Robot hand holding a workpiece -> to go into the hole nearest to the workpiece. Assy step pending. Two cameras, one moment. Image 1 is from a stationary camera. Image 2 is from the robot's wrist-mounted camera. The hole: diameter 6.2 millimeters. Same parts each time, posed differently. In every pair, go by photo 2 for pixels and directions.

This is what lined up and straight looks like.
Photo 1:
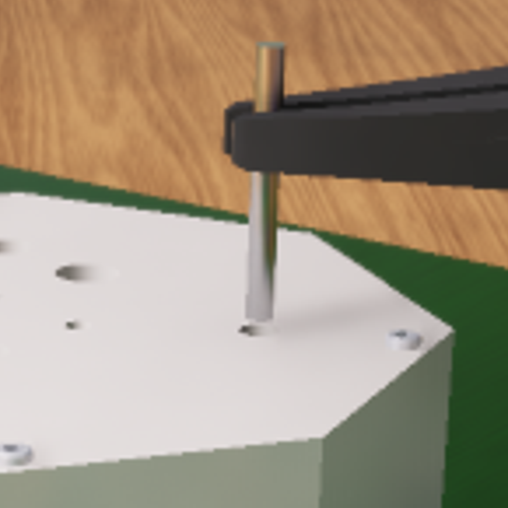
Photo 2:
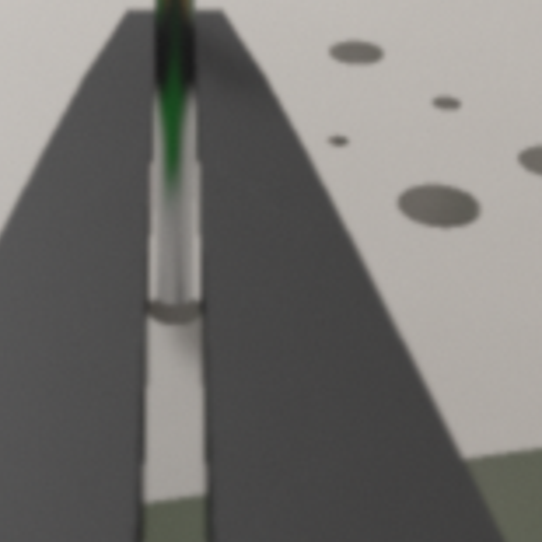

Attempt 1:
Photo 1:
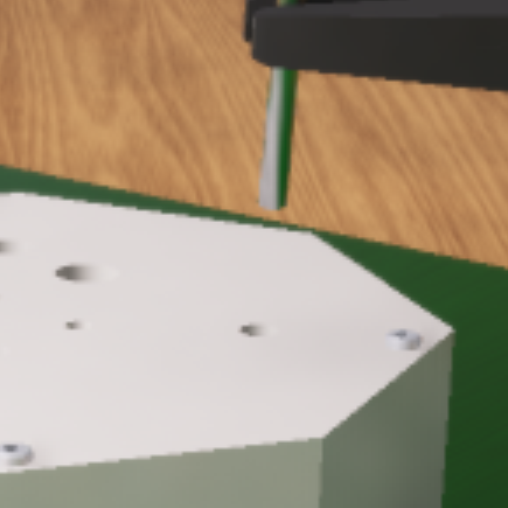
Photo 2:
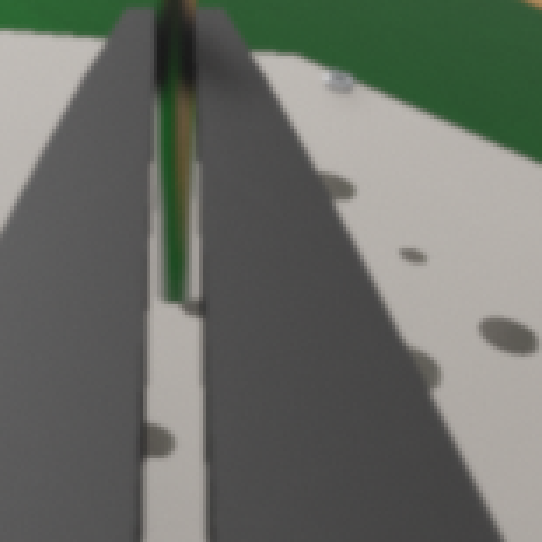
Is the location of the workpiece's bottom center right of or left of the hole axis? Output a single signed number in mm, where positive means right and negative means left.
-1

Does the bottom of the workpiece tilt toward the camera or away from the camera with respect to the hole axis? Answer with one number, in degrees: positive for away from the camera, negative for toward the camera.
2

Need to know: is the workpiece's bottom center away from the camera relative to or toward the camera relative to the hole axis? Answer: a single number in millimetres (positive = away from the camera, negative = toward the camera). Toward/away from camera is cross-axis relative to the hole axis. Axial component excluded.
-1

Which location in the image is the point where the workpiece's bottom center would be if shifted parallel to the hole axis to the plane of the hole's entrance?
[142, 445]

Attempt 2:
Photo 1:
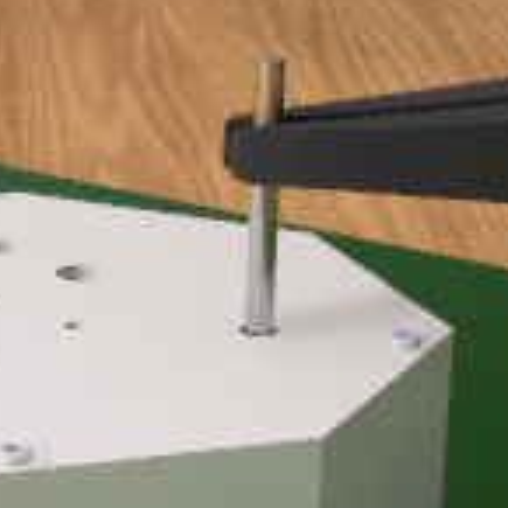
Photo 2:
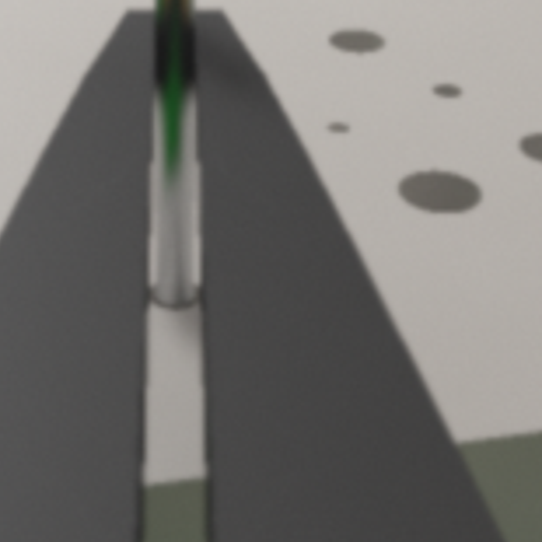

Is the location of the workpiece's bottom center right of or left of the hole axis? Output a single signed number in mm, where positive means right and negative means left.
0

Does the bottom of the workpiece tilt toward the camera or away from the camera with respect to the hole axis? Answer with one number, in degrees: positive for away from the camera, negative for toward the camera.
0

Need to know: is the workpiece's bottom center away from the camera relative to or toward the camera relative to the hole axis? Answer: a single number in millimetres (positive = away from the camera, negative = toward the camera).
0

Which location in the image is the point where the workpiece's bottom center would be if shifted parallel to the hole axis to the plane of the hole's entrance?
[174, 294]

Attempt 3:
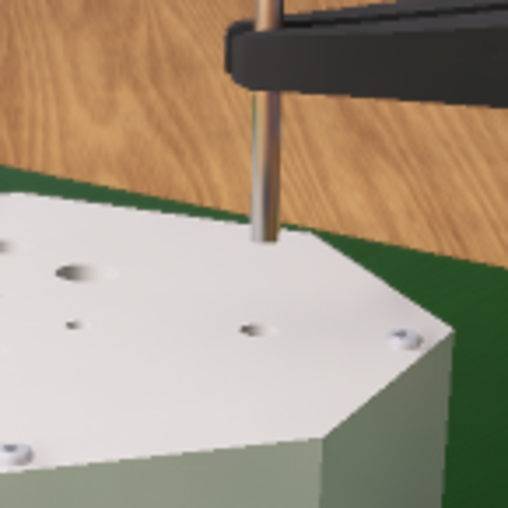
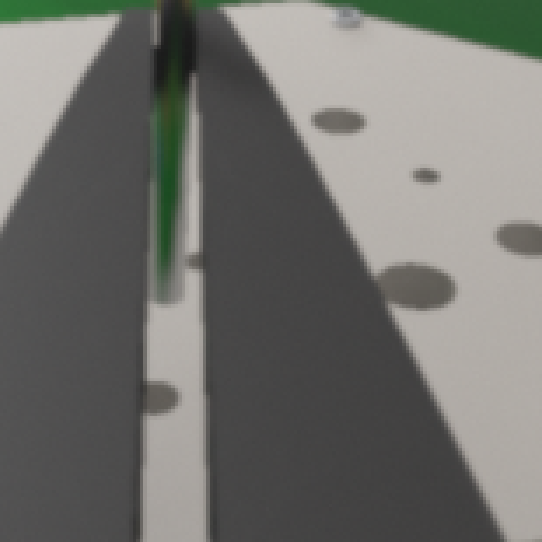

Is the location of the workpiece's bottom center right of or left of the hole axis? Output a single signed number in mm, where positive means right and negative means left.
1

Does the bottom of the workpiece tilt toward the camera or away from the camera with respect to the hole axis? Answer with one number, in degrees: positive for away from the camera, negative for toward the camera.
-1

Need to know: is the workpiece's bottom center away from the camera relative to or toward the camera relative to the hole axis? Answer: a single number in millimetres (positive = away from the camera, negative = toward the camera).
-1

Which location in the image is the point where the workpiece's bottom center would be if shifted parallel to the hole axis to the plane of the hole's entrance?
[165, 401]

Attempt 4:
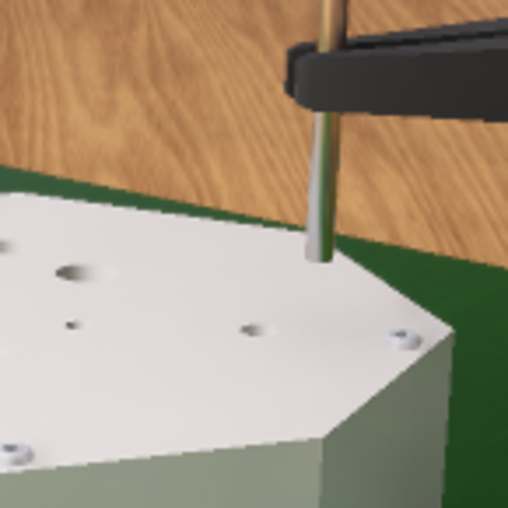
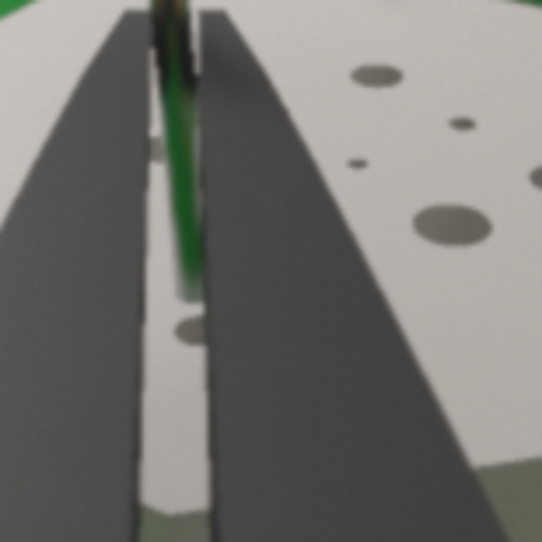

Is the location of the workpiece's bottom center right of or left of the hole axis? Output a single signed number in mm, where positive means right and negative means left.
0

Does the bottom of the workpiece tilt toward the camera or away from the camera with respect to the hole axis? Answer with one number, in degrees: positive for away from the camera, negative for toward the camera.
0

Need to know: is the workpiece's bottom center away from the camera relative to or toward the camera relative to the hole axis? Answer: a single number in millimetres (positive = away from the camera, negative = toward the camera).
-9

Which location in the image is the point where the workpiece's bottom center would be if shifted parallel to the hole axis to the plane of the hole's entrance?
[198, 378]

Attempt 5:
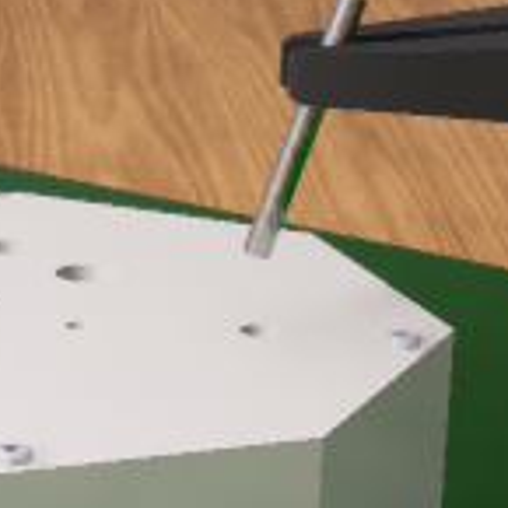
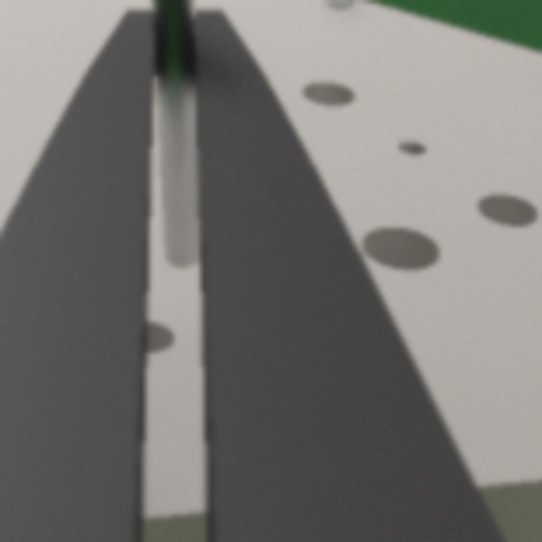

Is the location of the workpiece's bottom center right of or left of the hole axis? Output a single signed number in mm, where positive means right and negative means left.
3

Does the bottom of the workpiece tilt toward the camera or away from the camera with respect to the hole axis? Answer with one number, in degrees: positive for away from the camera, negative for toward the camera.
17

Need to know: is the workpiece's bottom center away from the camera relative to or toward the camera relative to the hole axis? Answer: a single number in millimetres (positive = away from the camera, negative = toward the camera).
0

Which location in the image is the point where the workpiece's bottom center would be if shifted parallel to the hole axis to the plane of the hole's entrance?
[177, 337]
